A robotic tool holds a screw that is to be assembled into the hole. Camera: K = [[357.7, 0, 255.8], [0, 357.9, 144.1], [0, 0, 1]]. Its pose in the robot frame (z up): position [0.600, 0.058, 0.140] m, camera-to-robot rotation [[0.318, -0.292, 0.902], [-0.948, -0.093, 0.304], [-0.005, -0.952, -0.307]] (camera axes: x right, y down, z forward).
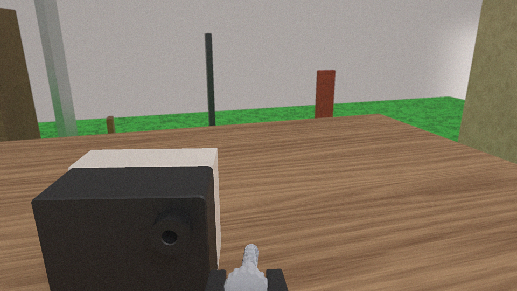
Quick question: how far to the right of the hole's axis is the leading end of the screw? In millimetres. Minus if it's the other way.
35.3

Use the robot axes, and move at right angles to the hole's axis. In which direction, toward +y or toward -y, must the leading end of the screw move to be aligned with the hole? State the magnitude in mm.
33.5 mm +y

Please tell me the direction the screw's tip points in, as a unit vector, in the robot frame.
[0.93, 0.28, -0.25]

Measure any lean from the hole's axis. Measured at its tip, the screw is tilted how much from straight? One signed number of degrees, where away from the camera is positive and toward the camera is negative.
+14°

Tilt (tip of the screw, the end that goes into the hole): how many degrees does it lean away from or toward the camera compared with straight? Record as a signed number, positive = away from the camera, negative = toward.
14°

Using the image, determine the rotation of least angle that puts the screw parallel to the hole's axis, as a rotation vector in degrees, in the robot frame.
[5, -14, 3]

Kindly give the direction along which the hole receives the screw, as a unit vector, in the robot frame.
[0.94, 0.35, 0.00]

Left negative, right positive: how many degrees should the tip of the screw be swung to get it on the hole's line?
-6°

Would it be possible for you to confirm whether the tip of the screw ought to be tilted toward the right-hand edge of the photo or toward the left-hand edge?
It ought to be tilted toward the left-hand edge.
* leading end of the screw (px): (251, 250)
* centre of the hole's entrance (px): (169, 237)
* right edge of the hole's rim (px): (176, 238)
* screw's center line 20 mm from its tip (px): (248, 270)
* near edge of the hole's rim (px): (170, 231)
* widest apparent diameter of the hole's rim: 15 px
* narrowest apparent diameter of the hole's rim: 13 px
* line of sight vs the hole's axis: 34°
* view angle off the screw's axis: 20°
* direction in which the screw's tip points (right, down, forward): [0.03, -0.06, 1.00]
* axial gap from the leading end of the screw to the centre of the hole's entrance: 8.9 mm
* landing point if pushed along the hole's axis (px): (251, 238)
